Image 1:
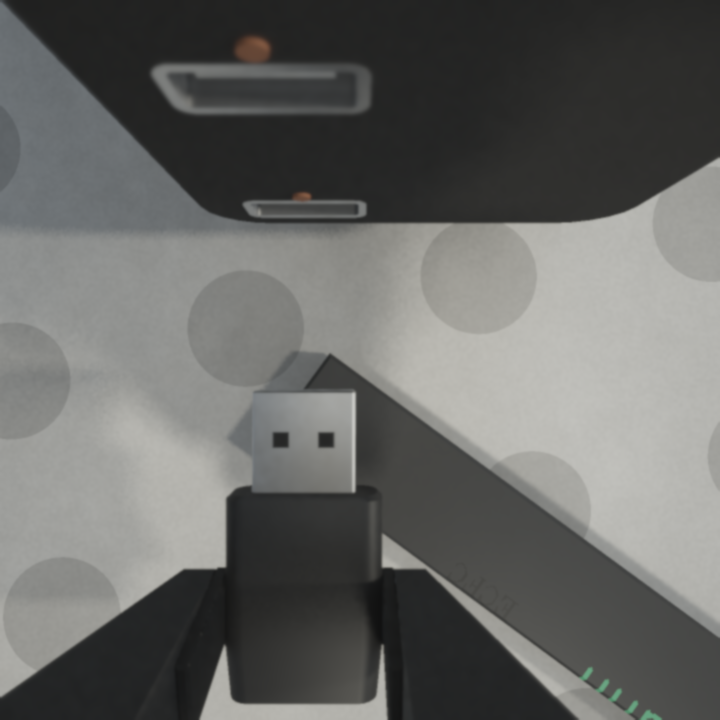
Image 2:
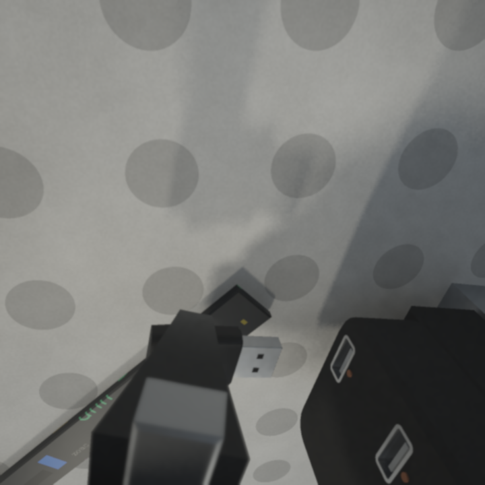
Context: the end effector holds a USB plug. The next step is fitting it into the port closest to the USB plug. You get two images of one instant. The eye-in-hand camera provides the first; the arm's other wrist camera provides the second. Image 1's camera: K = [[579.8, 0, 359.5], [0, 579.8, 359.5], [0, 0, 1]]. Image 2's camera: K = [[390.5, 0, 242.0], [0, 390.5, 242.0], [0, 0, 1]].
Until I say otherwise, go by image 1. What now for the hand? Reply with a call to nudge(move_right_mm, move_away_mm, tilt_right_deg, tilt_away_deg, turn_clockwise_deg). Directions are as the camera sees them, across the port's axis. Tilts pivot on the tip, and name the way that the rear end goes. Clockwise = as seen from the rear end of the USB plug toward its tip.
nudge(0.1, 0.0, 0, 0, 0)

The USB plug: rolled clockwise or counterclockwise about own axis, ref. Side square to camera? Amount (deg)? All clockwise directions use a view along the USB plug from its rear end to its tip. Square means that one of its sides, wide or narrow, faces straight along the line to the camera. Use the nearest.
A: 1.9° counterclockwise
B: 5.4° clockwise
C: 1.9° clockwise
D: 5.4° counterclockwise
D
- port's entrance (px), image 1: x=306, y=209
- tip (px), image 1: x=305, y=390
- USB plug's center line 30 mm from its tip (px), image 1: x=304, y=641
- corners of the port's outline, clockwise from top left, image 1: x=249, y=202, x=358, y=202, x=359, y=215, x=257, y=215
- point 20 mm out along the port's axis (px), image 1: x=305, y=374
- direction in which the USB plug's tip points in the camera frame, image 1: [0.00, -1.00, 0.02]
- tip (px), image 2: x=274, y=357
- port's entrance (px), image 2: x=342, y=359
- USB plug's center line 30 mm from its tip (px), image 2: x=169, y=355
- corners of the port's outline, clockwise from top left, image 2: x=346, y=337, x=353, y=350, x=338, y=380, x=331, y=367
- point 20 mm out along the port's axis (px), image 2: x=280, y=357
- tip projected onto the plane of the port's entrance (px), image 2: x=342, y=358
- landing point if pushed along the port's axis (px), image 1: x=305, y=209

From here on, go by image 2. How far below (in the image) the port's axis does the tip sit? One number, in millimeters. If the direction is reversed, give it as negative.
0.0
